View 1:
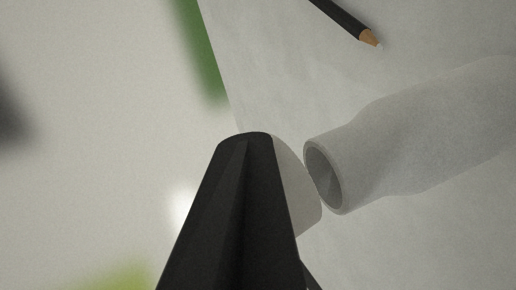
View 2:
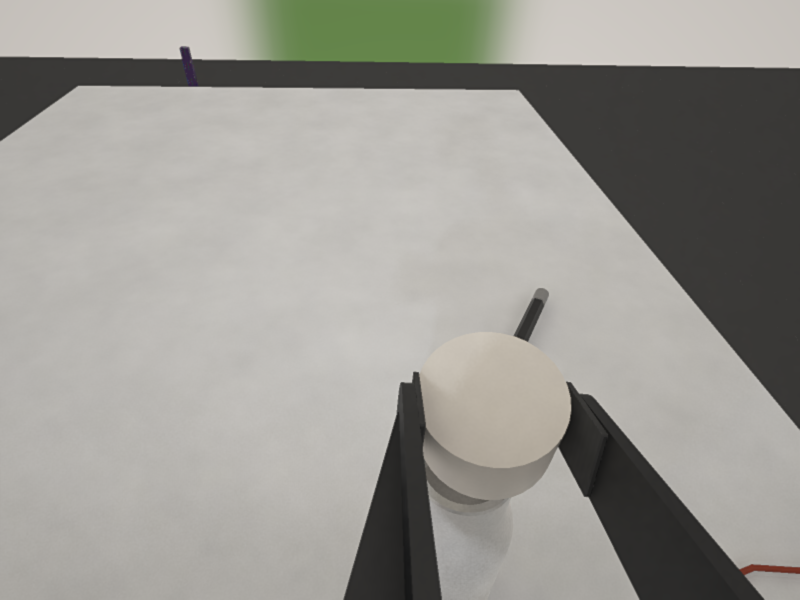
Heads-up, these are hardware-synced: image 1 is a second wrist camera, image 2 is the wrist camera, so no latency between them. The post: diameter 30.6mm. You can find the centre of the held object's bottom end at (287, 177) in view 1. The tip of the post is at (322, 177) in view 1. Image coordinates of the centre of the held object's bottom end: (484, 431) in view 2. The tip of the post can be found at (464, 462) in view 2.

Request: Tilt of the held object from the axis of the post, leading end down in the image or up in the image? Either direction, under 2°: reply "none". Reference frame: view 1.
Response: up
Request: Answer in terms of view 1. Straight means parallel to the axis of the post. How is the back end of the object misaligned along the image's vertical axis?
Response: Tilted down
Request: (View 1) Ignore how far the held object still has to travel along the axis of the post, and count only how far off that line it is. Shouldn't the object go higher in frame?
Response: No
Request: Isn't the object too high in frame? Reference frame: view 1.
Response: Yes
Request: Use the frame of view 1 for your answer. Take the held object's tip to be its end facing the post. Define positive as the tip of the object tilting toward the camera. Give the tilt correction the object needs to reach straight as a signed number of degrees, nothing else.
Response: 5
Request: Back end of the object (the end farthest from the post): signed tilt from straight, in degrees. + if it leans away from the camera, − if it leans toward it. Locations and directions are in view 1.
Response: -5°
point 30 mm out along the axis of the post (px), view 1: (248, 209)
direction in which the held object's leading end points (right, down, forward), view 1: [0.83, -0.47, 0.31]
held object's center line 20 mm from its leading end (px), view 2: (491, 395)
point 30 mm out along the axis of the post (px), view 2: (478, 398)
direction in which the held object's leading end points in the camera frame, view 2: [0.04, 0.65, 0.76]
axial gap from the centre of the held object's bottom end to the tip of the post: 0.0123 m
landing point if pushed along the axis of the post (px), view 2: (478, 455)
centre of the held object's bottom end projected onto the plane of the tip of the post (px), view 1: (317, 165)
